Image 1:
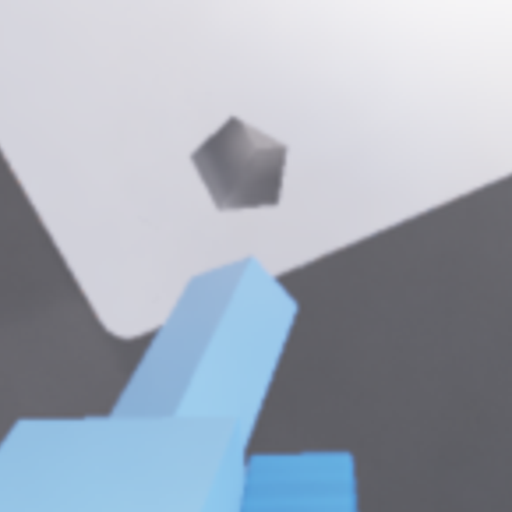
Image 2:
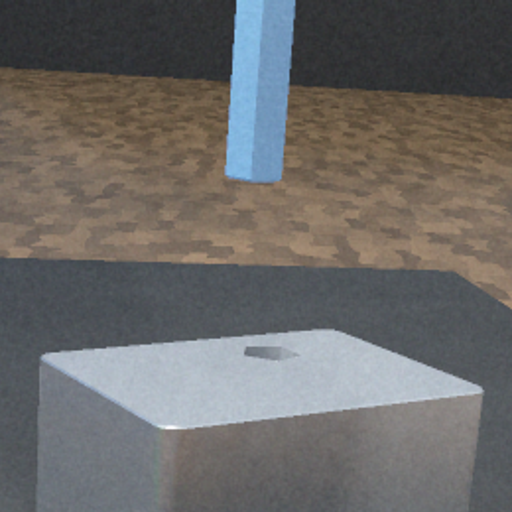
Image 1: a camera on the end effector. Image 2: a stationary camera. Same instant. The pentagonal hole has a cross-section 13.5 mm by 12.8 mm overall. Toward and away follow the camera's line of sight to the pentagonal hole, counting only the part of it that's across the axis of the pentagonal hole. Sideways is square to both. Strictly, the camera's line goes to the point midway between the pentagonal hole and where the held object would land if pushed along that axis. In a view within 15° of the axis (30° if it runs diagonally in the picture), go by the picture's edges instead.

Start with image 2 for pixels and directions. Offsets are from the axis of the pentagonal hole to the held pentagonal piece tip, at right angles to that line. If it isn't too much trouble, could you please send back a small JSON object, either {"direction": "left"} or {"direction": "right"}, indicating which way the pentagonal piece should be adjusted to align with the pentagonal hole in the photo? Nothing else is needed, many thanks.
{"direction": "right"}
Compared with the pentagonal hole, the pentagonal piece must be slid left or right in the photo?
Right
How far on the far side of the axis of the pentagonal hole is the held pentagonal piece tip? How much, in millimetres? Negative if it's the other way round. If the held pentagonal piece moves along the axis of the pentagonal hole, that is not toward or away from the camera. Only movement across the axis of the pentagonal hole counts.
+5.4
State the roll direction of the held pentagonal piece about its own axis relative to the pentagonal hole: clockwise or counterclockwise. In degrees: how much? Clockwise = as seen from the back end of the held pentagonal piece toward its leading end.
22° clockwise
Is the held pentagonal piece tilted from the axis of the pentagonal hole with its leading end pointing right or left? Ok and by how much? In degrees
0°
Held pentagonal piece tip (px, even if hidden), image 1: (241, 305)
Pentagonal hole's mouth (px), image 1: (241, 167)
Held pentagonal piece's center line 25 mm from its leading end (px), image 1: (203, 387)
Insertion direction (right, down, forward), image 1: [0.01, -0.43, 0.90]
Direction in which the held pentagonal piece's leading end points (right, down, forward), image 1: [0.01, -0.43, 0.90]
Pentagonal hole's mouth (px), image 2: (270, 352)
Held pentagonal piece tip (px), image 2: (254, 178)
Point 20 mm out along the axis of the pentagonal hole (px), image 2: (277, 264)
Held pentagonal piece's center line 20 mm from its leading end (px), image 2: (261, 85)
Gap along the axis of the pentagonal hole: 37.8 mm
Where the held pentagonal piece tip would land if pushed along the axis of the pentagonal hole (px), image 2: (242, 345)
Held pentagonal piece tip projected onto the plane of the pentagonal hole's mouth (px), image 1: (284, 213)
